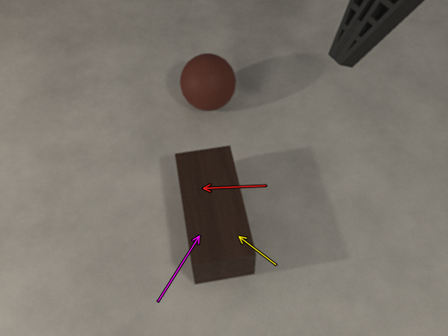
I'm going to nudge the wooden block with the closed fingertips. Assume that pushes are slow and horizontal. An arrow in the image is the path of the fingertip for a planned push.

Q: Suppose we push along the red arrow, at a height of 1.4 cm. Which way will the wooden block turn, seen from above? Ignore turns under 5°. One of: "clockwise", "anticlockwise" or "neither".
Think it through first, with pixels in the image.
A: The push goes from [265, 185] to [203, 188].
In the image, it goes mostly left.
The center of mass is at [213, 211].
The push's line passes above the center of mass.
Pushing left, above the center of mass, turns it counterclockwise.
Answer: anticlockwise
